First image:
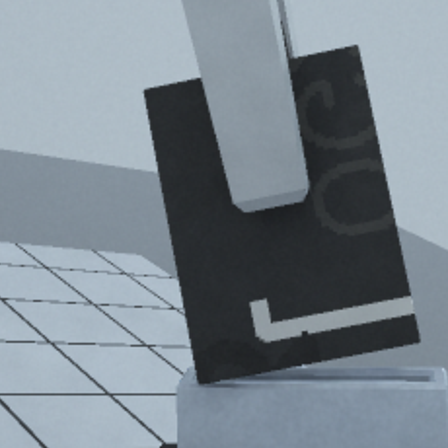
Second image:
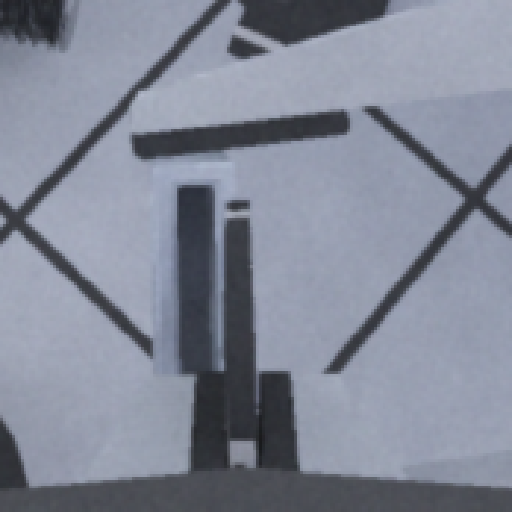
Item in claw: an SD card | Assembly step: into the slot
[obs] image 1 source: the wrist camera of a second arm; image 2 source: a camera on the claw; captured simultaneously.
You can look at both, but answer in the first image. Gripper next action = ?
Swing the SD card's rear end 10° to the right and 5° toward the viewer, pivoting on its leading end. Move the SD card 3.6 mm away from the viewer. Then guide it straight in.
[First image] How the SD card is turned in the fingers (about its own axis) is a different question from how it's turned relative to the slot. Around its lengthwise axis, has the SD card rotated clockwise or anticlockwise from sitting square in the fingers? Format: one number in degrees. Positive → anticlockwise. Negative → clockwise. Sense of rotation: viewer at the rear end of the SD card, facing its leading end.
2
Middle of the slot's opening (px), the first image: [313, 374]
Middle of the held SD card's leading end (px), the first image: [309, 362]
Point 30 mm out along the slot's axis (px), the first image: [306, 99]
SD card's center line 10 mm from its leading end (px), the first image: [290, 268]
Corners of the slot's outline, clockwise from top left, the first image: [201, 370], [429, 371], [429, 379], [196, 378]
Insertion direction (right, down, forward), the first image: [0.02, 1.00, -0.03]
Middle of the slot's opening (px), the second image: [199, 336]
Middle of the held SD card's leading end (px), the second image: [243, 340]
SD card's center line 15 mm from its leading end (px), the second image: [243, 411]
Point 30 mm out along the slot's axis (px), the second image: [219, 409]
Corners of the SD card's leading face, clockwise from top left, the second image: [224, 200], [249, 199], [261, 478], [236, 479]
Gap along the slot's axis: 2.3 mm
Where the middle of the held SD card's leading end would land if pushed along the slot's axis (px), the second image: [241, 335]
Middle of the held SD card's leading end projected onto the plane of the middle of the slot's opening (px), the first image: [310, 384]
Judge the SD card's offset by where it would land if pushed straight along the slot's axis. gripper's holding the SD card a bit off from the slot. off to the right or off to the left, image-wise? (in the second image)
to the right
